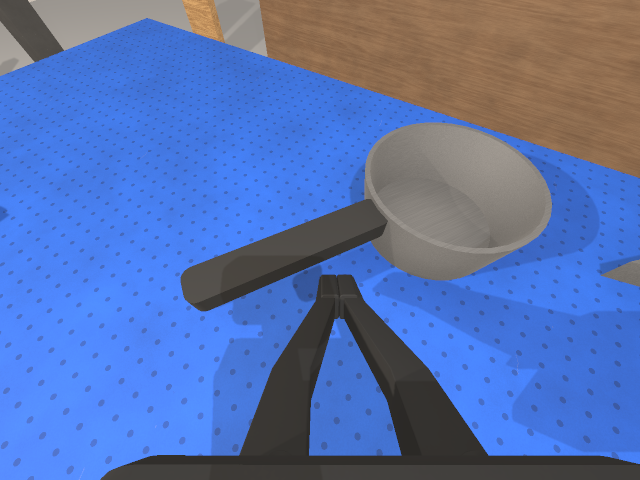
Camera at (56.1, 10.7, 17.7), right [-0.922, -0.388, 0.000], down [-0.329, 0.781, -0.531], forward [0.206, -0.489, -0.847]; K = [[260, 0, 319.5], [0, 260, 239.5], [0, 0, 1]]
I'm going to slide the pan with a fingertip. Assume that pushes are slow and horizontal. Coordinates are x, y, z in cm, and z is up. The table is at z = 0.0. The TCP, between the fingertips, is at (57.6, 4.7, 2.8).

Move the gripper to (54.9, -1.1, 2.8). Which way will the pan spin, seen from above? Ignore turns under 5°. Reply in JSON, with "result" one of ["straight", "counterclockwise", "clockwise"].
{"result": "straight"}
